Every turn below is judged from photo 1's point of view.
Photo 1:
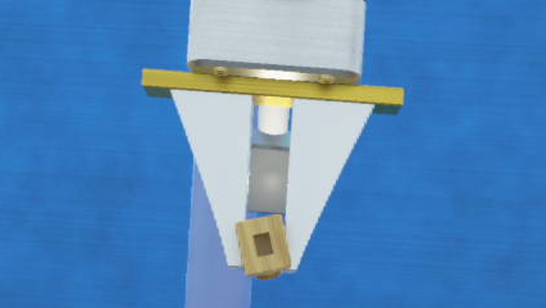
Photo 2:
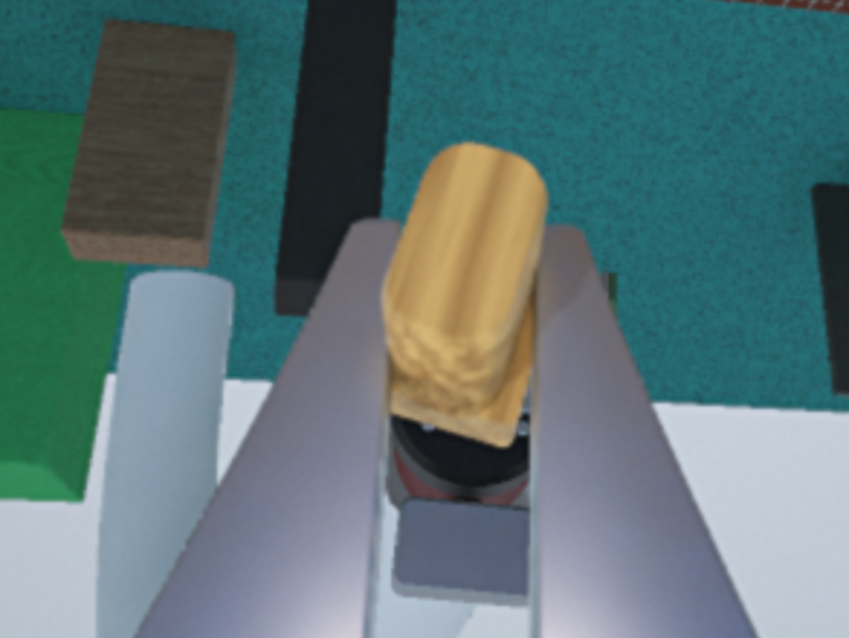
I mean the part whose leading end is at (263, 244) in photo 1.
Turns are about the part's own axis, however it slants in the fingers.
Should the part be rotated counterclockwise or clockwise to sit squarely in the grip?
Clockwise
